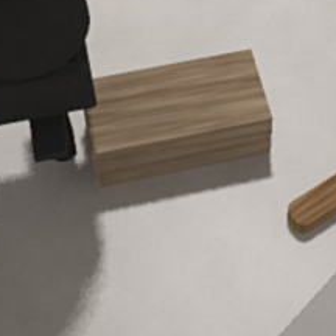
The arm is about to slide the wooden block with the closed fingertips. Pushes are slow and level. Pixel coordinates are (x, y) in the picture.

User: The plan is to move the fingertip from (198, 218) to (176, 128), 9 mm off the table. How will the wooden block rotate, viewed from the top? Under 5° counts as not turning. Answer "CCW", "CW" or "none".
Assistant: none
